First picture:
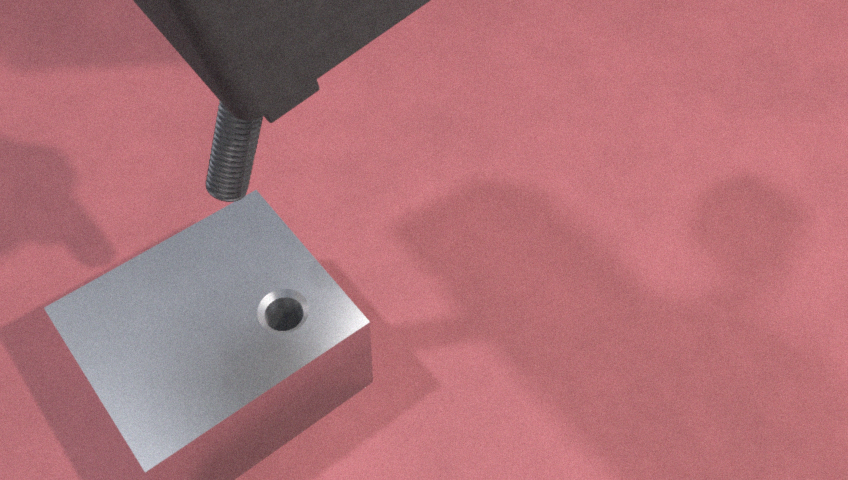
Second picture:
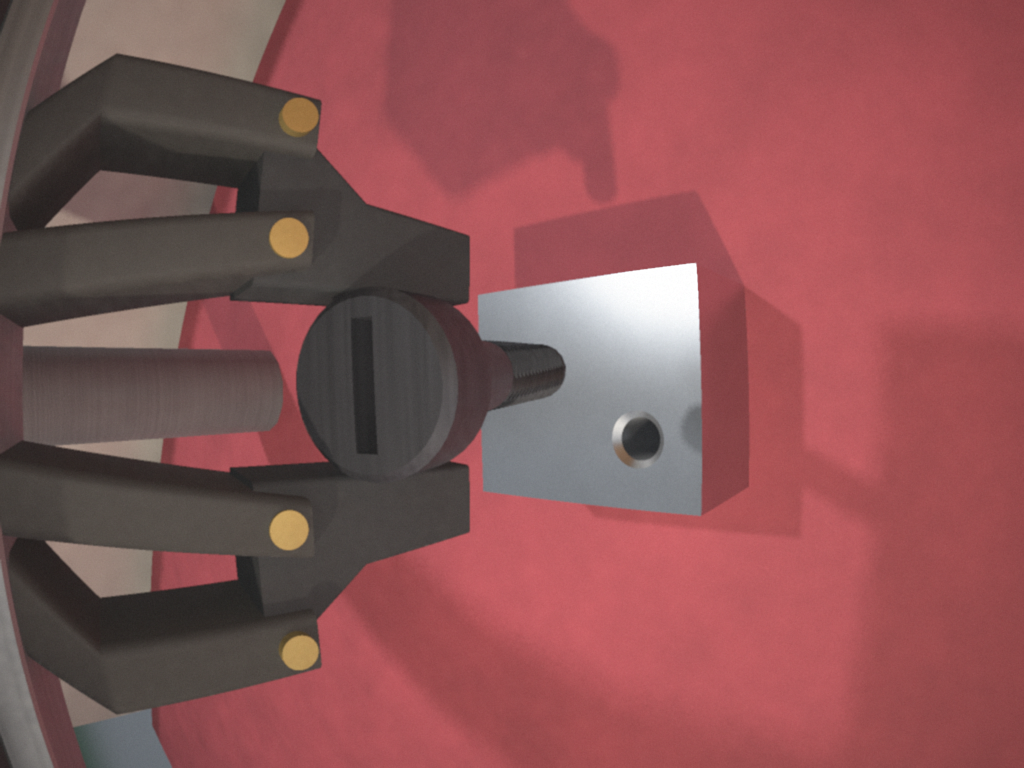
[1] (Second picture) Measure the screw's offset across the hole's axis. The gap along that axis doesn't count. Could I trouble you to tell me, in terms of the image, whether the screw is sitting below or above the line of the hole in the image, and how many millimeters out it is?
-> Above, 19.2 mm
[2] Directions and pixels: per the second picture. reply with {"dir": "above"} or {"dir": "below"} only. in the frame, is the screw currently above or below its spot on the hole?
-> {"dir": "above"}
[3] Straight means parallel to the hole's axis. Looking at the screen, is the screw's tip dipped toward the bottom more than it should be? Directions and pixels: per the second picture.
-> No
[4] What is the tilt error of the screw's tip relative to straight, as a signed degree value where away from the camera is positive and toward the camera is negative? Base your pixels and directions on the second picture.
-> +19°
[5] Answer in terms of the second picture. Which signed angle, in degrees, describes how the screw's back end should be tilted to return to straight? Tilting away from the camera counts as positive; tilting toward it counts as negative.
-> +19°
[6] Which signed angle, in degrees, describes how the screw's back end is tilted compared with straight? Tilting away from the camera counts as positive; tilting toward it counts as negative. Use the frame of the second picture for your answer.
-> -19°
